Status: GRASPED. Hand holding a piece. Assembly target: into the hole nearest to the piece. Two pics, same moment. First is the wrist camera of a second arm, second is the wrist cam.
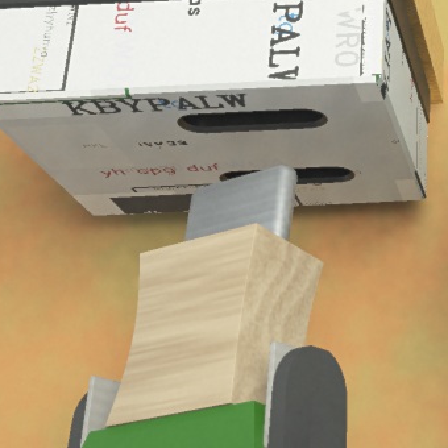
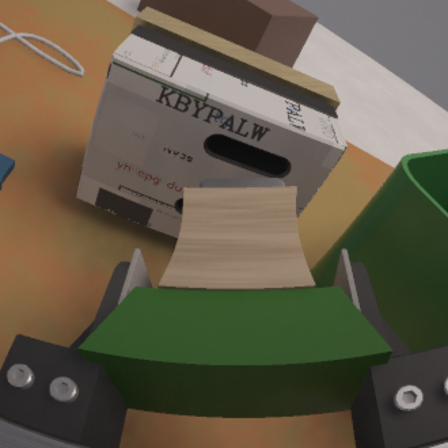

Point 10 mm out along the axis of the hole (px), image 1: (248, 166)
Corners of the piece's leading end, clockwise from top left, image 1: (191, 190), (284, 163), (298, 173), (206, 198)
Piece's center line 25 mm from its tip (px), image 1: (226, 299)
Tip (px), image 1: (244, 181)
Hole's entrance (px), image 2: (248, 157)
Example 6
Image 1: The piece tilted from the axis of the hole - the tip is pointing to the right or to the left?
Right
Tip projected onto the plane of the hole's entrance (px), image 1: (249, 125)
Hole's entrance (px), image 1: (252, 121)
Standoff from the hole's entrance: 12.5 mm
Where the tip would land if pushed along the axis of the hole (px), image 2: (243, 160)
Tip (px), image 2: (241, 184)
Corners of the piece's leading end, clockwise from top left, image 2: (202, 178), (281, 177), (281, 189), (203, 190)
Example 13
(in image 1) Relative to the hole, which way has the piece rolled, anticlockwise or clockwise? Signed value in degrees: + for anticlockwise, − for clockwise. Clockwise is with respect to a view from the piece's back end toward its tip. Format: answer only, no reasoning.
26
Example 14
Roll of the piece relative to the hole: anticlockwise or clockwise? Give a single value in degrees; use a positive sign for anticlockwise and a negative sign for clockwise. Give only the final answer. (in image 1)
26
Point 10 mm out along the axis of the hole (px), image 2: (247, 176)
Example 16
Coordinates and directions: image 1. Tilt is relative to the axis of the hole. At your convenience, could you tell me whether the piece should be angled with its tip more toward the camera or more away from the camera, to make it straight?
Toward
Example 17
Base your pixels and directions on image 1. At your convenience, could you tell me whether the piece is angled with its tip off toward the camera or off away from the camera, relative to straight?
Away
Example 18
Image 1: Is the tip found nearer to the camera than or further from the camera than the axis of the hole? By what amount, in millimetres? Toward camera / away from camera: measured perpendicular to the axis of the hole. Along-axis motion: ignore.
2.0 mm further
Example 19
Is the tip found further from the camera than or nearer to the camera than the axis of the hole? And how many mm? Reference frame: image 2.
1.2 mm further
